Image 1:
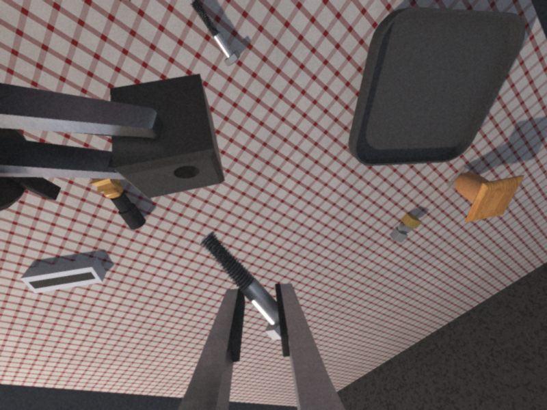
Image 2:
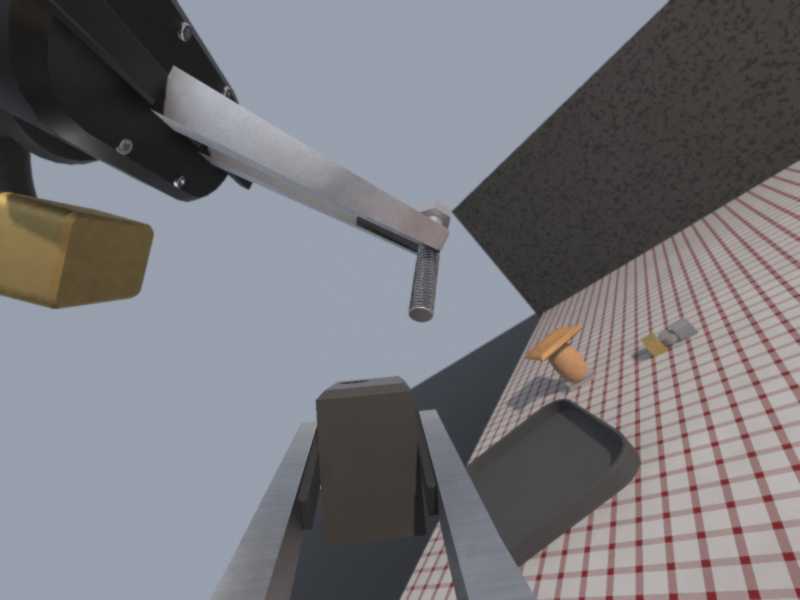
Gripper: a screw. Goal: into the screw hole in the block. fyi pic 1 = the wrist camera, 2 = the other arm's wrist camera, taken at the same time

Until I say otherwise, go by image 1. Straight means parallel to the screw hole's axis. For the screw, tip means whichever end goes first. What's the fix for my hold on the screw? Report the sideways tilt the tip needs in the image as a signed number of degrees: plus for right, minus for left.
32°
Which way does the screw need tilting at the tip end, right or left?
Right
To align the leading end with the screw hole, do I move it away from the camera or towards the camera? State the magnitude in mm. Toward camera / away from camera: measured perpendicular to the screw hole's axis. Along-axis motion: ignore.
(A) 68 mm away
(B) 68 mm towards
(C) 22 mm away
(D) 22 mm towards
D
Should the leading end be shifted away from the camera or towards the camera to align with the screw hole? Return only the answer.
towards
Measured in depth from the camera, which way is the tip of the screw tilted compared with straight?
Toward the camera
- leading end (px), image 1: (205, 237)
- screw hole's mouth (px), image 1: (186, 172)
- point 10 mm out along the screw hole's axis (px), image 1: (190, 198)
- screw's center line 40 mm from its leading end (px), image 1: (271, 310)
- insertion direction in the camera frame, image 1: [-0.23, -0.91, 0.34]
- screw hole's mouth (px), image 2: (354, 382)
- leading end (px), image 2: (420, 315)
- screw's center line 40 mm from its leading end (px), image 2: (431, 229)
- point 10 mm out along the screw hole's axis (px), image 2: (351, 348)
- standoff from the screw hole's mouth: 18 mm
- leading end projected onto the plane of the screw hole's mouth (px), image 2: (426, 375)
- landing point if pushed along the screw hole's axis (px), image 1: (199, 196)
